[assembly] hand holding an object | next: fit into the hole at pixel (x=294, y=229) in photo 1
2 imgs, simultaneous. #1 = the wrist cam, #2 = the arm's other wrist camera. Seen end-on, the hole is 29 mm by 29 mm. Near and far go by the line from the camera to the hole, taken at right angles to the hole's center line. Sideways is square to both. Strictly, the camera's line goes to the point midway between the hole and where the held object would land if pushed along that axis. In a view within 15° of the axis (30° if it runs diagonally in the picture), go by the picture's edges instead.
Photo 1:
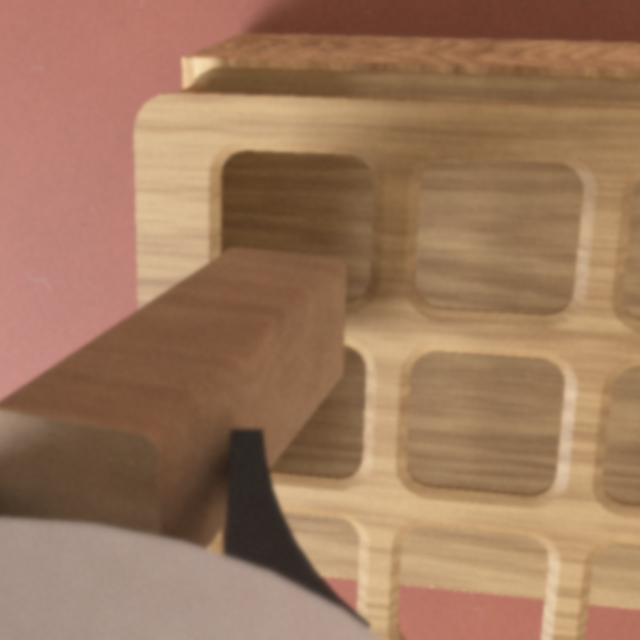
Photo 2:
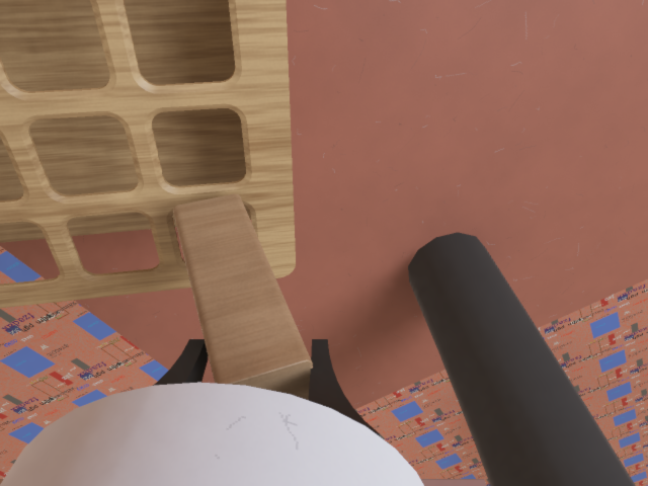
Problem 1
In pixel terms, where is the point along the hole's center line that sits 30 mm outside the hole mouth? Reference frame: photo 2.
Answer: [215, 291]

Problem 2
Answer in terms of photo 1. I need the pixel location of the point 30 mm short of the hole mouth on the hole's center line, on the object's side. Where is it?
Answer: [269, 276]

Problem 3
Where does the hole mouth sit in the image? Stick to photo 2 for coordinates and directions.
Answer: [215, 237]

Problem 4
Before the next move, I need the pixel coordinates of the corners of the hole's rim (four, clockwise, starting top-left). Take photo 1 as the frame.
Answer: [219, 150], [374, 156], [368, 306], [219, 297]

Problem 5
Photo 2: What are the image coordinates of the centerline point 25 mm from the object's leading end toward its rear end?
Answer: [226, 270]

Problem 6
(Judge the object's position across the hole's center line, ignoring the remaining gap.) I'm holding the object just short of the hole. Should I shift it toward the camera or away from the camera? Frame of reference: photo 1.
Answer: I should shift it toward the camera.

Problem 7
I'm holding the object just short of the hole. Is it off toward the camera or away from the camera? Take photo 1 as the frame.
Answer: It's off away from the camera.

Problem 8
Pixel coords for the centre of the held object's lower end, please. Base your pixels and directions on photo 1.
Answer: [284, 313]

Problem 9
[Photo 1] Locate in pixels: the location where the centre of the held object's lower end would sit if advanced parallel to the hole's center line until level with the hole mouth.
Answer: [291, 295]

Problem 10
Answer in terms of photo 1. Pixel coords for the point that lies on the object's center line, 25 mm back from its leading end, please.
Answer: [232, 360]

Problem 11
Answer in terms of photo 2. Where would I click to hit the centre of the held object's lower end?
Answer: [211, 225]

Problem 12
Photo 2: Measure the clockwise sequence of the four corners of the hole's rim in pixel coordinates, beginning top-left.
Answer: [169, 210], [249, 203], [255, 261], [183, 269]

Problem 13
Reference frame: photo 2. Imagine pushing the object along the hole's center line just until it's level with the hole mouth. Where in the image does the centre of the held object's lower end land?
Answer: [211, 209]

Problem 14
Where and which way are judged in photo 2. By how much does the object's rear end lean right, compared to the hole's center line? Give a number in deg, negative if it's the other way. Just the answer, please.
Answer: 11

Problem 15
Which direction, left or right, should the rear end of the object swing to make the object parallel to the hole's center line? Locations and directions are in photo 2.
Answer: left

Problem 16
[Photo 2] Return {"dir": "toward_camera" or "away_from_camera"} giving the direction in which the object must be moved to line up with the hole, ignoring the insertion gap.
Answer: {"dir": "away_from_camera"}

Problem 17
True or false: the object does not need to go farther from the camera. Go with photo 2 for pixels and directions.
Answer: False

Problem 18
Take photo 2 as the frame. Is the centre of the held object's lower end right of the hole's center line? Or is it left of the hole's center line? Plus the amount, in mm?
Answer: 1.4 mm left

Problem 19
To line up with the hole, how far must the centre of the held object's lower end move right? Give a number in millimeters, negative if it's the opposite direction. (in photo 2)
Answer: 1.4
